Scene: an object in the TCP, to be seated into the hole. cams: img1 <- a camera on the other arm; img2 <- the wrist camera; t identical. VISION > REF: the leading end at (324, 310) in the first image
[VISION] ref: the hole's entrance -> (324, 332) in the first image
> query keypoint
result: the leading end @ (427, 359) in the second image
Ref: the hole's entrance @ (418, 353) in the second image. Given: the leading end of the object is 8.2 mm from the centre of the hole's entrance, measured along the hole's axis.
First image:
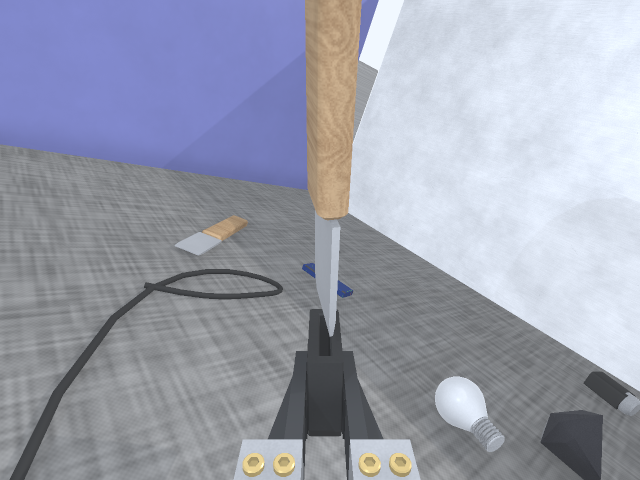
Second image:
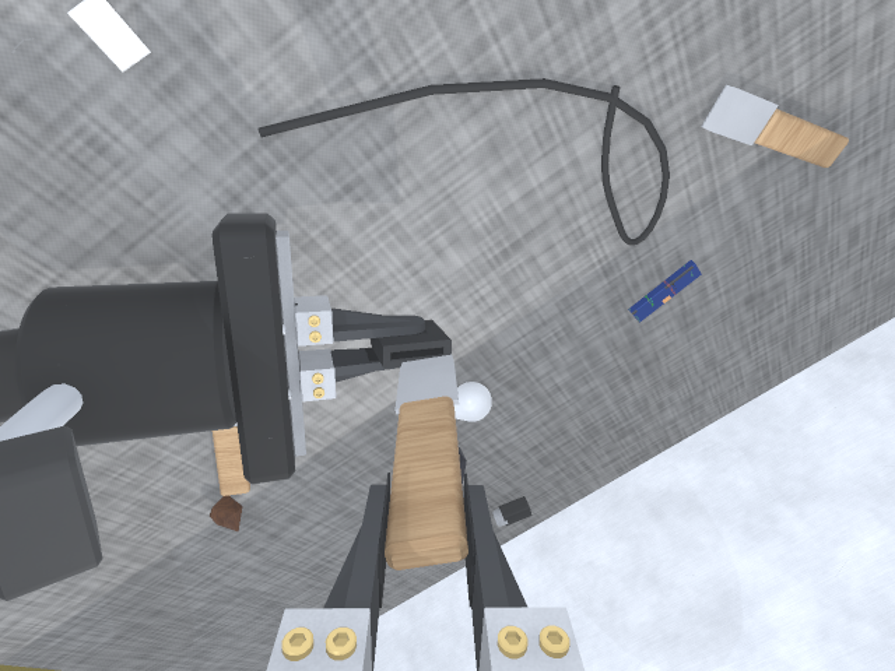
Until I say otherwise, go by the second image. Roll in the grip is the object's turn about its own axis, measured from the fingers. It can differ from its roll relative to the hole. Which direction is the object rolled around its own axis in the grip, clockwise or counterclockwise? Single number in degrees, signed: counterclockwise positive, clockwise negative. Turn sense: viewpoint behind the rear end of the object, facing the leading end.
11.2
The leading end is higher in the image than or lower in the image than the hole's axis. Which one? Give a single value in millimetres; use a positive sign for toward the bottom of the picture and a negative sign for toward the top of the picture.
-0.1
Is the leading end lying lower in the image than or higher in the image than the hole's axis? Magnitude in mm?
Higher, 0.1 mm
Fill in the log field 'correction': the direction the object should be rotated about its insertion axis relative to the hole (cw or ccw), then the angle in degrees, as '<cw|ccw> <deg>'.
cw 11.2
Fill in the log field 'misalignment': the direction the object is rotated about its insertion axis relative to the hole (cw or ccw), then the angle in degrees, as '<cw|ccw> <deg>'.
ccw 11.2
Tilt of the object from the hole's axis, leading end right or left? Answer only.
Right
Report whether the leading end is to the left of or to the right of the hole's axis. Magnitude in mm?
Right, 2.4 mm
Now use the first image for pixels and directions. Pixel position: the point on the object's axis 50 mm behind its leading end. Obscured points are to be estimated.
(326, 195)
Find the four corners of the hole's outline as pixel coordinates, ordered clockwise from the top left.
(319, 314), (328, 314), (330, 354), (319, 354)
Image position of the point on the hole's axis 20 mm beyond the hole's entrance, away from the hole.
(324, 285)
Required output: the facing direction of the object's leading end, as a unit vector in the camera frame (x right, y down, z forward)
[-0.01, 0.81, 0.58]
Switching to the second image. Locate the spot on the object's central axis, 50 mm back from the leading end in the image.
(427, 410)
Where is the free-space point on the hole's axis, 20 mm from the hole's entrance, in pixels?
(429, 370)
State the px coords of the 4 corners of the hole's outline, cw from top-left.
(391, 353), (443, 347), (443, 354), (391, 360)
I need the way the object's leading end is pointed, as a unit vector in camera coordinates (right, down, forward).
[-0.04, -0.37, 0.93]
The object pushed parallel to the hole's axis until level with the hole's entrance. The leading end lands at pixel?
(422, 353)
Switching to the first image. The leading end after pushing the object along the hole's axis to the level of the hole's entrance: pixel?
(324, 329)
